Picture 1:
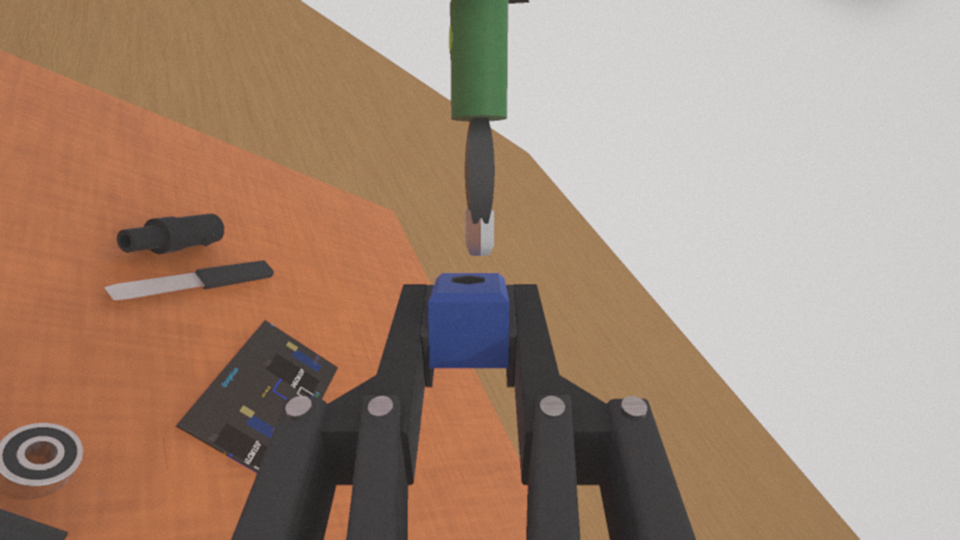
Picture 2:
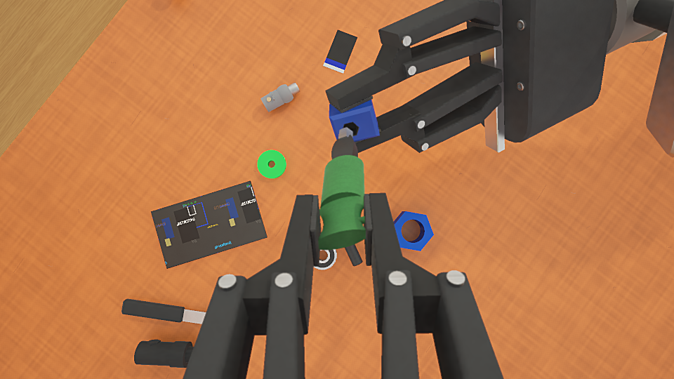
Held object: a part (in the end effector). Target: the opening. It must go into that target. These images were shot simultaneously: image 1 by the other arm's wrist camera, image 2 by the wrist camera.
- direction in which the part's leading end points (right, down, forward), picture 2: [0.04, -0.62, 0.79]
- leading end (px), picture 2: (345, 131)
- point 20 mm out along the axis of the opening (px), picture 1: (467, 198)
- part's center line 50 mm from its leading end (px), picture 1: (478, 38)
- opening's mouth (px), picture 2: (350, 129)
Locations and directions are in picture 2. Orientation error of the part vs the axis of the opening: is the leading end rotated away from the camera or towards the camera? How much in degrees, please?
towards, 1 deg
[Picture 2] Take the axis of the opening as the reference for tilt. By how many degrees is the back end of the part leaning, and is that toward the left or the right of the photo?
2°, toward the left.
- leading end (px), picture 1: (479, 254)
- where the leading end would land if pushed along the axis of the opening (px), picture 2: (345, 126)
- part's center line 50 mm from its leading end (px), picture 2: (342, 194)
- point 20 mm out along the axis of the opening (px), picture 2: (351, 149)
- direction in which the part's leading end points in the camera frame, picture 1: [0.00, 0.98, 0.19]
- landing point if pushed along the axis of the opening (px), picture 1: (479, 277)
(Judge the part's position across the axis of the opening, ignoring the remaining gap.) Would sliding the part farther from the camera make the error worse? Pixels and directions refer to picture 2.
No
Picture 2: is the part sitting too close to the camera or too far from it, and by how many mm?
too close to the camera, 2.2 mm
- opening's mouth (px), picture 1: (468, 279)
